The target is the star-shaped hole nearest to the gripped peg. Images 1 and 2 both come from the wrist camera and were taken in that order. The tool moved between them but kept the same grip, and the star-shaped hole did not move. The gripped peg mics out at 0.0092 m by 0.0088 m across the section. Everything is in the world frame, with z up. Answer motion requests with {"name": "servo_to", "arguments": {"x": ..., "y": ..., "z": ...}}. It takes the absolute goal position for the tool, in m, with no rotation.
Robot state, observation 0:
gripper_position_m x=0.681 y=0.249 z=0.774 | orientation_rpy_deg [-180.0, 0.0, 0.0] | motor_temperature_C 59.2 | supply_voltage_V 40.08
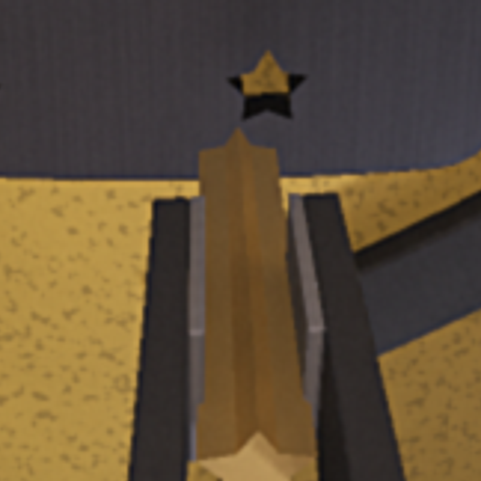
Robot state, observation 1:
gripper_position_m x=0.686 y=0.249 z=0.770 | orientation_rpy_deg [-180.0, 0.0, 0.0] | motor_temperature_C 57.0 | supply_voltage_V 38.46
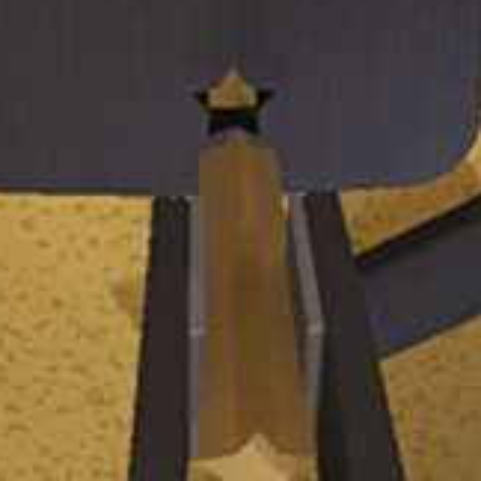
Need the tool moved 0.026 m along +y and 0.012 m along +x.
{"name": "servo_to", "arguments": {"x": 0.698, "y": 0.275, "z": 0.770}}

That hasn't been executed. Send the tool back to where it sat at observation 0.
{"name": "servo_to", "arguments": {"x": 0.681, "y": 0.249, "z": 0.774}}

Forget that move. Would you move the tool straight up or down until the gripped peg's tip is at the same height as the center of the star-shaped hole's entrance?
{"name": "servo_to", "arguments": {"x": 0.686, "y": 0.249, "z": 0.754}}
